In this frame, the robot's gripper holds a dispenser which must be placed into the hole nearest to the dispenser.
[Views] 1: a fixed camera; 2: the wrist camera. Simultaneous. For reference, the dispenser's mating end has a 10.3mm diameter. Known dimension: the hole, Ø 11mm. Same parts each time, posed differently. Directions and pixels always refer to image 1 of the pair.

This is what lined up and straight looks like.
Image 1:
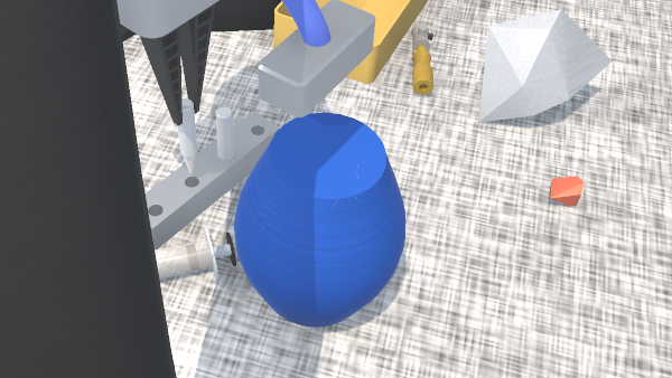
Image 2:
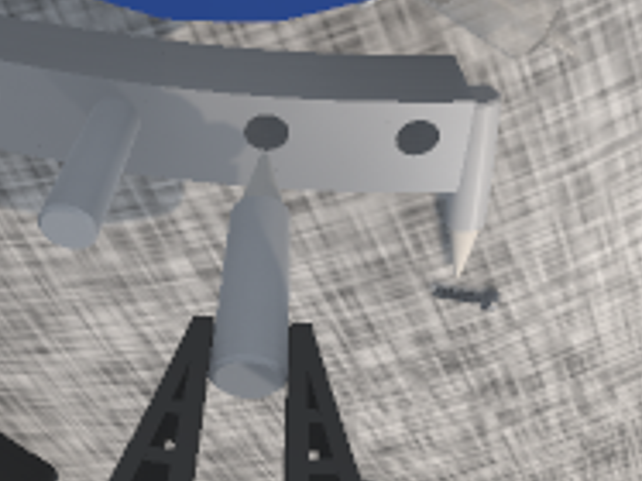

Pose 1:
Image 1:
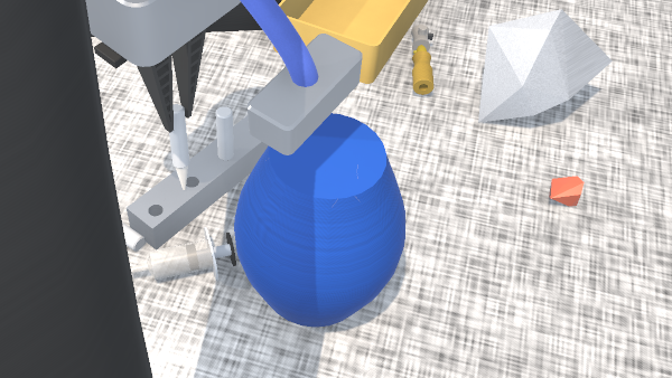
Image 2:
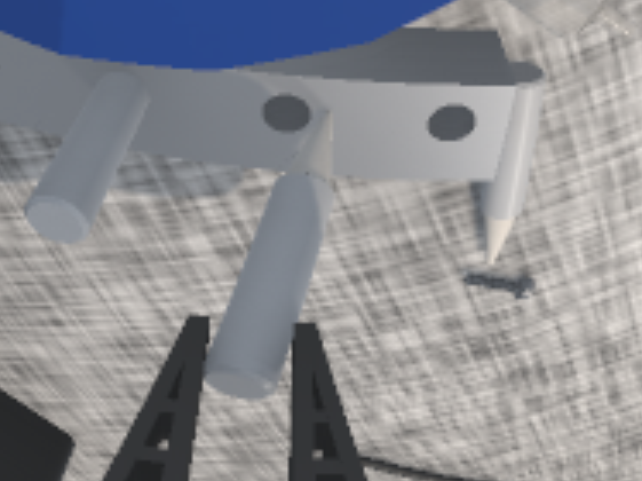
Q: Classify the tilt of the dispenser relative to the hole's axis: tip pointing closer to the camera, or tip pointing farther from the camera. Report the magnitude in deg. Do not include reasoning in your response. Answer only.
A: closer, 14°
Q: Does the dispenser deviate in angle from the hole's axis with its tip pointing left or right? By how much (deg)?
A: 0°
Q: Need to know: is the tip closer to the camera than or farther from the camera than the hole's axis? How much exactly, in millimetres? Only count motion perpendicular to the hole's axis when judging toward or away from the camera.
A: closer, 7.1 mm
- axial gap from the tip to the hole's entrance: 0.4 mm

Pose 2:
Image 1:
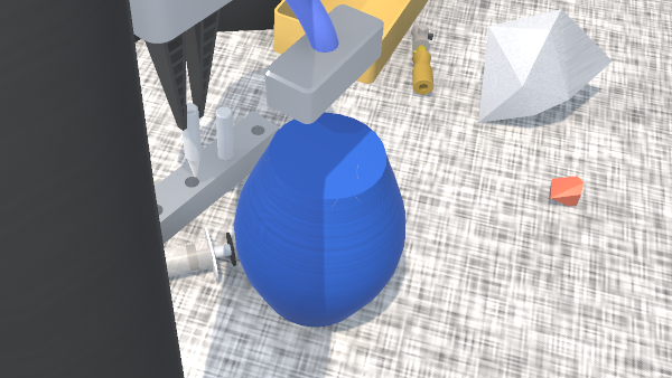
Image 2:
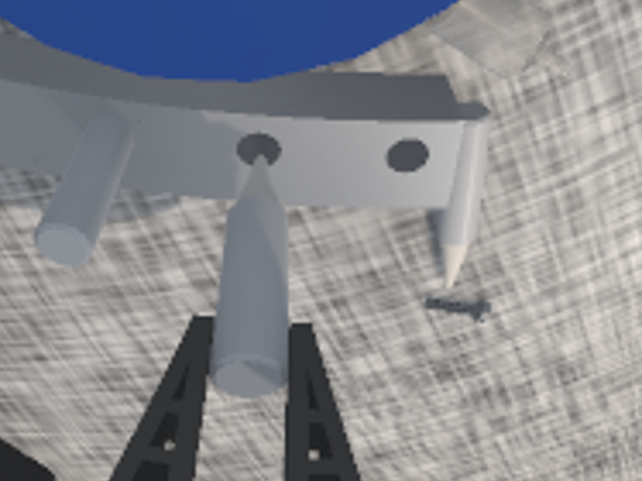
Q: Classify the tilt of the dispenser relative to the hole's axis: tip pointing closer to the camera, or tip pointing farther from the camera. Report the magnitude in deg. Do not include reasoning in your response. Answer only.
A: farther, 1°
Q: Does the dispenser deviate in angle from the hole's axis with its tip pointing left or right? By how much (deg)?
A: 0°
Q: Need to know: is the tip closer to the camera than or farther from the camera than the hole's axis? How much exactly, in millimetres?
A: closer, 4.6 mm
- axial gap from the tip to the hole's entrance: 11.6 mm

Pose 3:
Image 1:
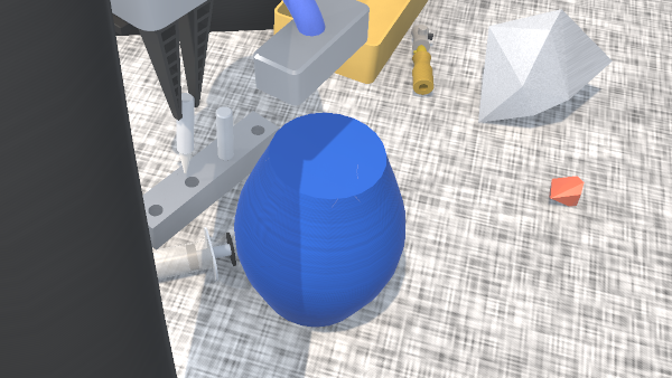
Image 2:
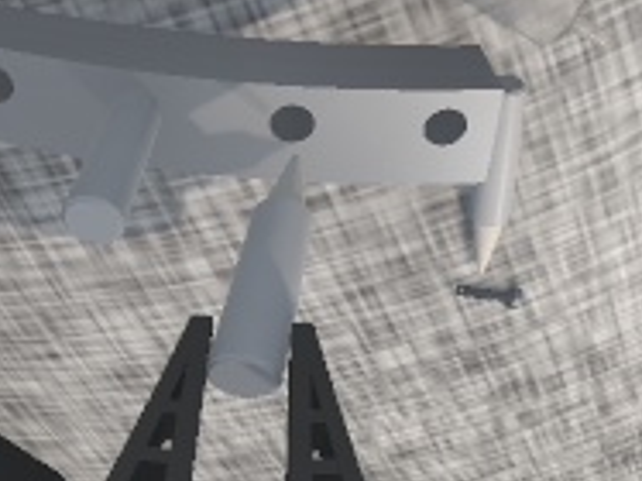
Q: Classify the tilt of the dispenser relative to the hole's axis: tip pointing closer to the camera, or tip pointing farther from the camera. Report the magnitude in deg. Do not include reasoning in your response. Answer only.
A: closer, 5°
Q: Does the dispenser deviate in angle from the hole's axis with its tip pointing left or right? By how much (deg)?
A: left, 4°
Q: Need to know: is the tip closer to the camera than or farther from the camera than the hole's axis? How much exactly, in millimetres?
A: farther, 2.9 mm
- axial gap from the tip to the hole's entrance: 8.2 mm

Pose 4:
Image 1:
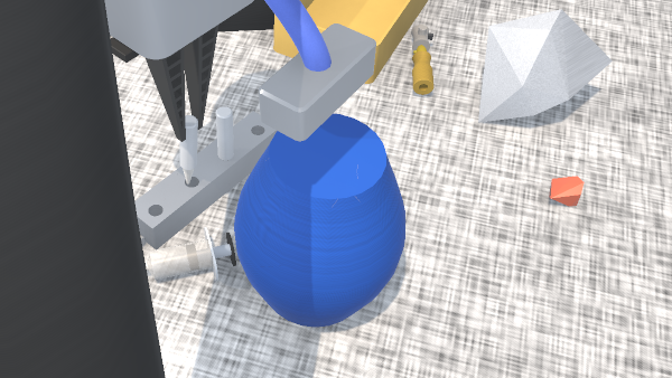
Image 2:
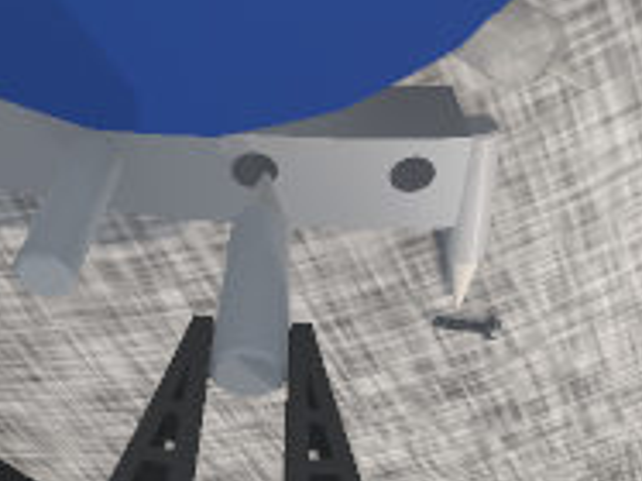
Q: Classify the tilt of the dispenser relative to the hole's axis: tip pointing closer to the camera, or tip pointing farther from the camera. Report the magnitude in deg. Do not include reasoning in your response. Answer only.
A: farther, 4°
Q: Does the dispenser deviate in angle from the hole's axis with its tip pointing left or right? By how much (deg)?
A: left, 4°
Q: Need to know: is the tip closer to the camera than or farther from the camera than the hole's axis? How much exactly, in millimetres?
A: closer, 0.9 mm
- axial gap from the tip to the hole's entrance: 0.3 mm

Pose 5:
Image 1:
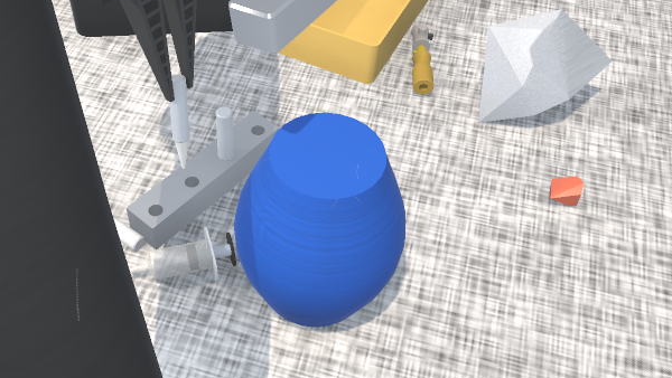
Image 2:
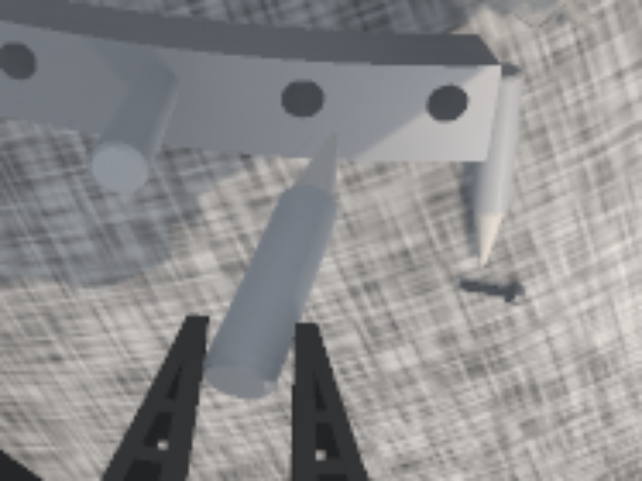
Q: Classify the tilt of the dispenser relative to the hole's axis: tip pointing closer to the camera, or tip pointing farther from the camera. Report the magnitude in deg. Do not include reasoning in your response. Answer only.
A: closer, 20°
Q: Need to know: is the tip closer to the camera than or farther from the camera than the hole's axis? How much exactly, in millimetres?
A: closer, 4.9 mm
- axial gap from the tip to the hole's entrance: 21.9 mm
